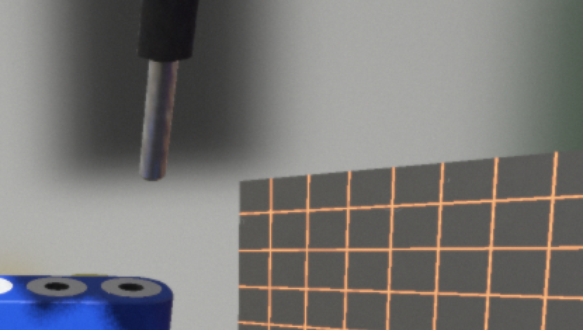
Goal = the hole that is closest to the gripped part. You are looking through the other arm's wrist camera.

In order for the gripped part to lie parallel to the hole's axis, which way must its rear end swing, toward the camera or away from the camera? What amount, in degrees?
11° away
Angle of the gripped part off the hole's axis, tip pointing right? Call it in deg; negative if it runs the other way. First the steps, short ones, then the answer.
Tip at x=151, y=177
20 mm back along its center line: x=165, y=39
If it were straight, that would be at x=163, y=37
The difference has a component of 2.4 px right
At about 7.21 px/mm, that's 2.4 / 7.21 = 0.3 mm
Its rear end leans asin(0.3 / 20) = 1° that way, so its tip points left
=> -1
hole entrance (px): x=131, y=287
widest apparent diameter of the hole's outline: 26 px
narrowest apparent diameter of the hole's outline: 8 px
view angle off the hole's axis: 72°
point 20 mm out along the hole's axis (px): x=140, y=162
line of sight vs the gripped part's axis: 70°
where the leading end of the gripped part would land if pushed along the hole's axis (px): x=142, y=286
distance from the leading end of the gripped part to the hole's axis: 2.1 mm
